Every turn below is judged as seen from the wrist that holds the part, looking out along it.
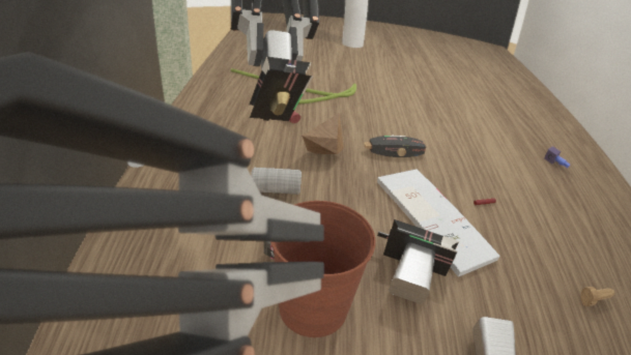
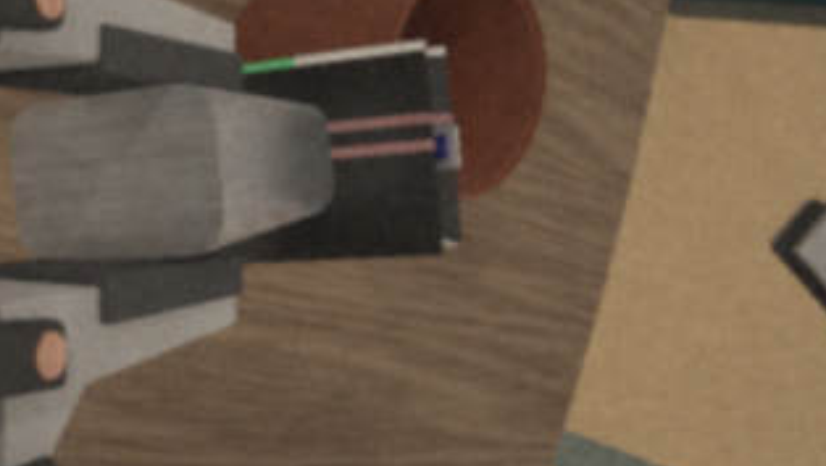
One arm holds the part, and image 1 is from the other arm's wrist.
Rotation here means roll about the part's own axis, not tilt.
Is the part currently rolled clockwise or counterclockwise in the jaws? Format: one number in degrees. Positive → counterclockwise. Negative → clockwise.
4
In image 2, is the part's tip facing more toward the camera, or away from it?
away
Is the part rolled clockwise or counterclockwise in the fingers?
counterclockwise
